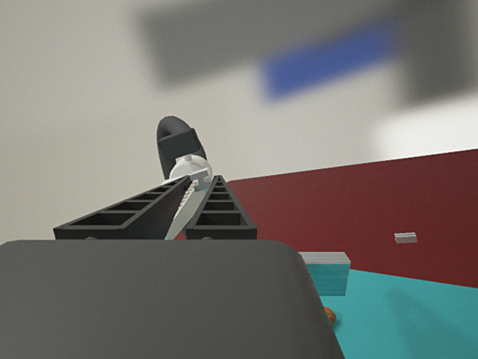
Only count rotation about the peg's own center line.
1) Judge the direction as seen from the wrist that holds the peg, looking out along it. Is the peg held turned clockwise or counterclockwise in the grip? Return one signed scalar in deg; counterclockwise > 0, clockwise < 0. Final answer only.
17
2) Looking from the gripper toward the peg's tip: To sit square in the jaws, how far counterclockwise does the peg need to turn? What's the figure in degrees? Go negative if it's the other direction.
-17
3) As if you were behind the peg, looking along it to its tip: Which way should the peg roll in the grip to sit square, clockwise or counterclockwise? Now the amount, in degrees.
17° clockwise
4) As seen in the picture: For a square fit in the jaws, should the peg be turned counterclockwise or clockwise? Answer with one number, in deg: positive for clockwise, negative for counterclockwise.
17
